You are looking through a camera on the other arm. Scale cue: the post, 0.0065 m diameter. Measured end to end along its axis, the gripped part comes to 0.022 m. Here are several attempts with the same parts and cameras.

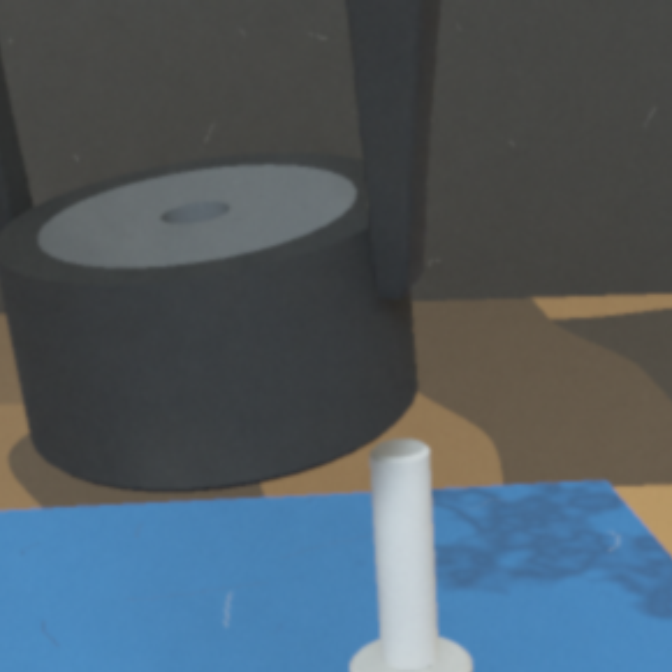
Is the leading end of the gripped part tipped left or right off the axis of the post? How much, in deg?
Right, 2°

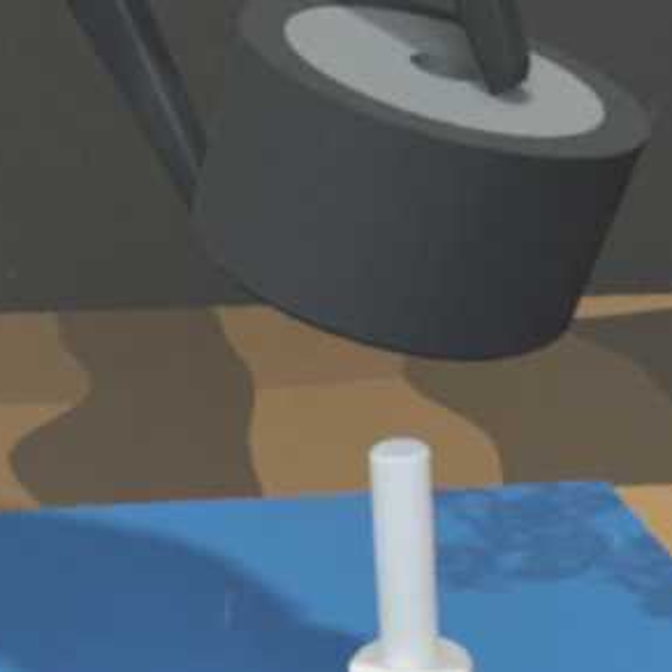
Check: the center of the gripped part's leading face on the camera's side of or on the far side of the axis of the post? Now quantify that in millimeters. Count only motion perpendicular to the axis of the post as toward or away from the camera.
Far side, 5.8 mm
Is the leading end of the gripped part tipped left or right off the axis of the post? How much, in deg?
Left, 20°

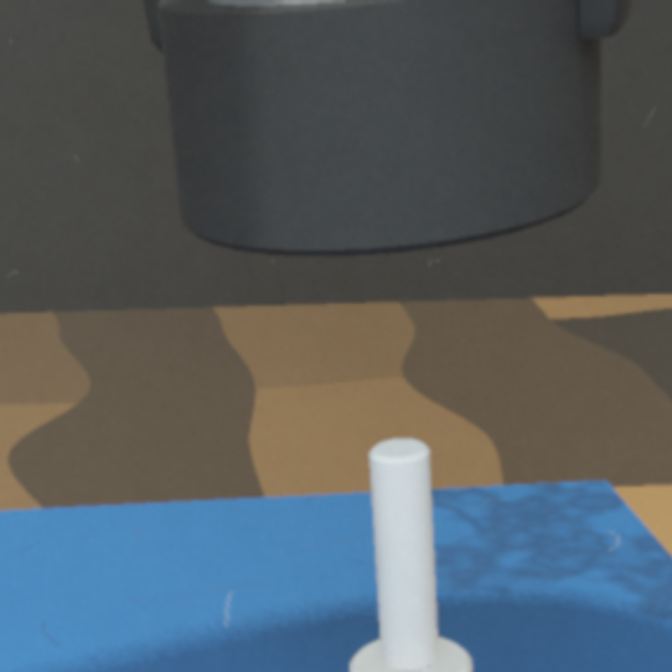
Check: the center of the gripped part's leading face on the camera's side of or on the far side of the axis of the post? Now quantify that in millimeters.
0.0 mm
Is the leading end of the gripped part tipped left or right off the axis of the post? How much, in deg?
0°

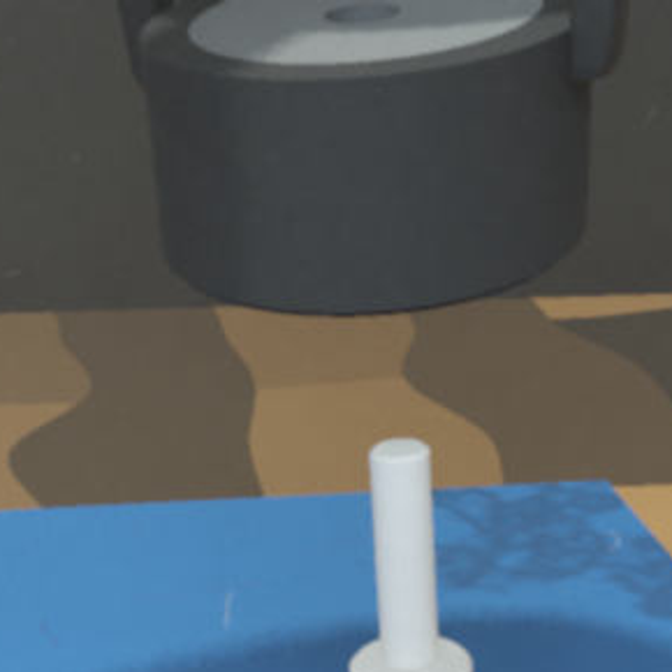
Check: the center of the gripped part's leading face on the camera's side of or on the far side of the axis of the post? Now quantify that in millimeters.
Camera's side, 3.9 mm
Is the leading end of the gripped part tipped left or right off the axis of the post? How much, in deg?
Left, 1°

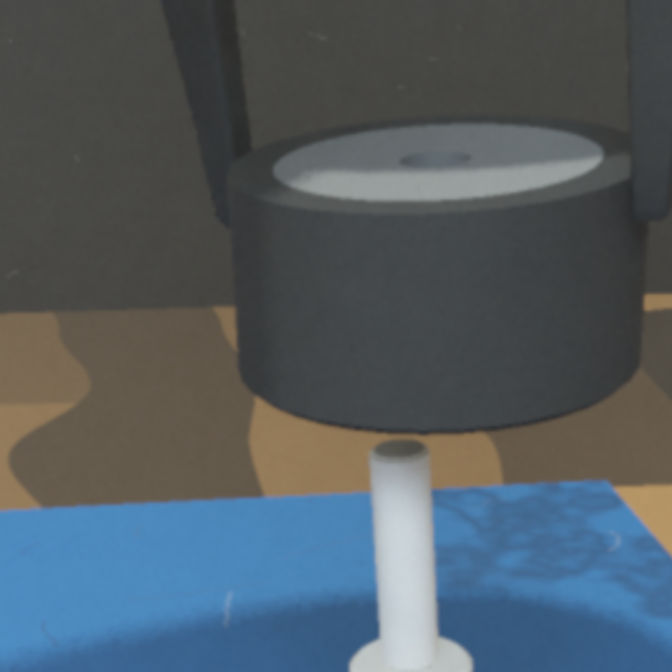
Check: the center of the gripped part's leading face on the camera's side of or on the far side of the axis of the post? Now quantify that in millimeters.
Far side, 1.6 mm
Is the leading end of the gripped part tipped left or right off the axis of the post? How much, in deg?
Left, 2°

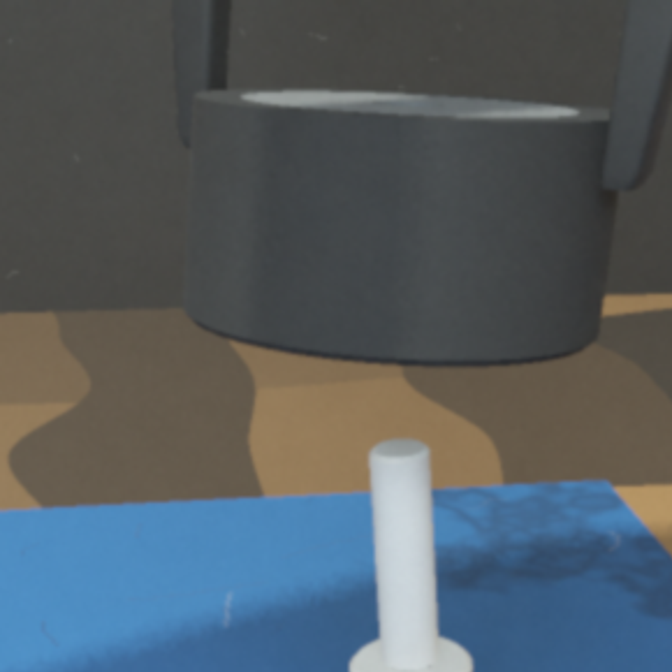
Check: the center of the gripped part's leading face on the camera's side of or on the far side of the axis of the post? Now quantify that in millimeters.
Camera's side, 4.4 mm
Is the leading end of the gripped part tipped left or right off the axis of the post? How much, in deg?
Left, 8°

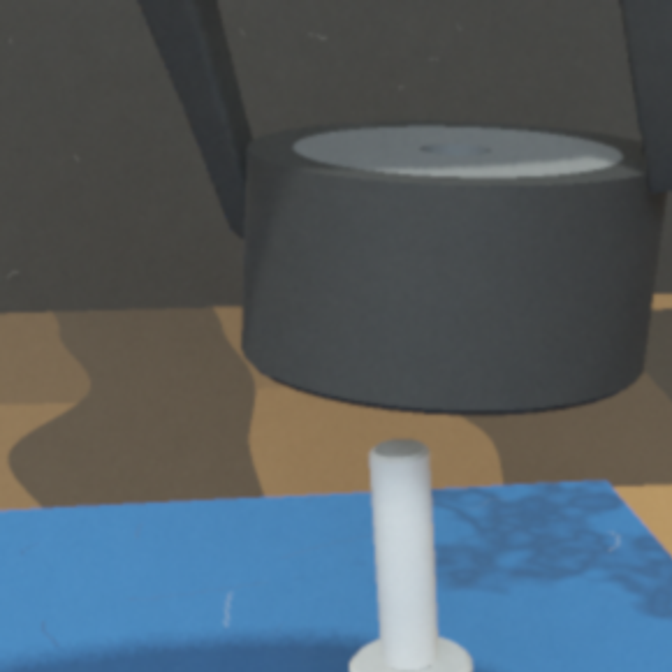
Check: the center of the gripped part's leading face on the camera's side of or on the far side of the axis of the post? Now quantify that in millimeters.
Far side, 1.1 mm
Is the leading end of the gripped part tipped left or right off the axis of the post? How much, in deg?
Left, 7°

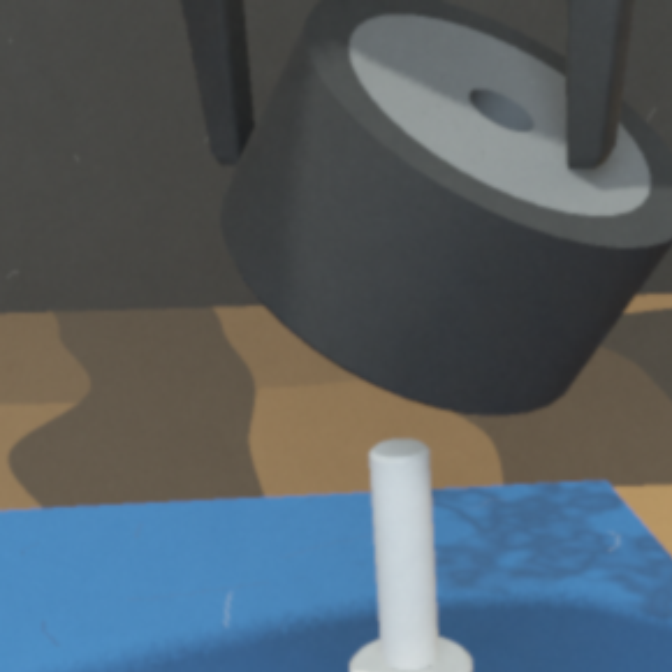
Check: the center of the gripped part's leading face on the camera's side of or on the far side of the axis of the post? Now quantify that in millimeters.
Far side, 3.7 mm
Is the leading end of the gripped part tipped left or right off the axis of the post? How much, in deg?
Left, 29°
